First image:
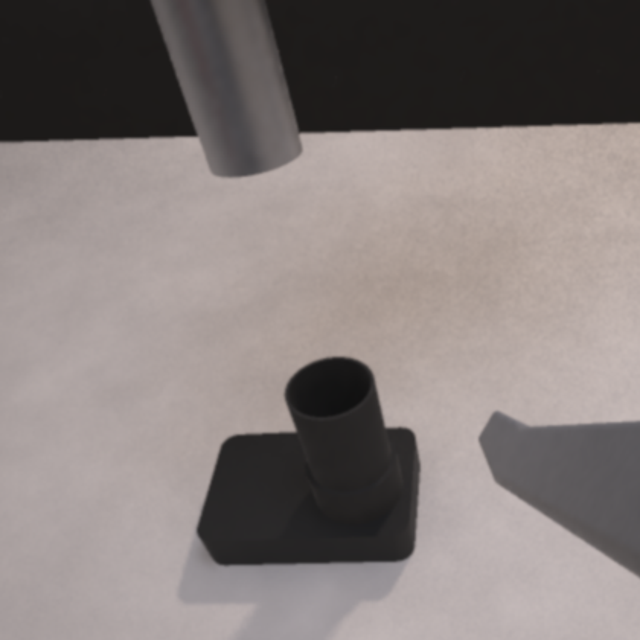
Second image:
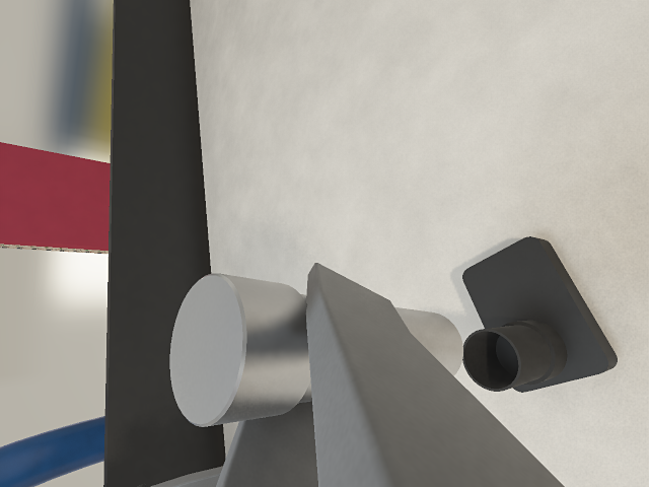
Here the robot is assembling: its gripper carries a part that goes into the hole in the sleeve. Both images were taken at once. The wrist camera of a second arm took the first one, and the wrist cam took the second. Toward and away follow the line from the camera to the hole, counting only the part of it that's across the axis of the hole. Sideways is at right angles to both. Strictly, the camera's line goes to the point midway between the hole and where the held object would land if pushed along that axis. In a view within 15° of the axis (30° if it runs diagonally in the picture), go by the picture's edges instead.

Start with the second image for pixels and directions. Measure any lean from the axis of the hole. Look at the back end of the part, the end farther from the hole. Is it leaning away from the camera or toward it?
Toward it
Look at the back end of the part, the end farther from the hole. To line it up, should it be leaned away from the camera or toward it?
Away
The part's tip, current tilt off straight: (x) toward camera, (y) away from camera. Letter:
y
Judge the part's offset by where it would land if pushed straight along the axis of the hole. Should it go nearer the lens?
No
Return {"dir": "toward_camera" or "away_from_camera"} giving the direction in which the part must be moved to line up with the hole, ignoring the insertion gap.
{"dir": "away_from_camera"}
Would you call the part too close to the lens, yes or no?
Yes
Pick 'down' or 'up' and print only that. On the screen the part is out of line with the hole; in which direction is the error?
up
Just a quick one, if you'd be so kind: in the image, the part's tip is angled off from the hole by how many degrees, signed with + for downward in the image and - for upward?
+4°
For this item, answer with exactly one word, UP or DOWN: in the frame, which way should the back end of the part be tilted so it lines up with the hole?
DOWN
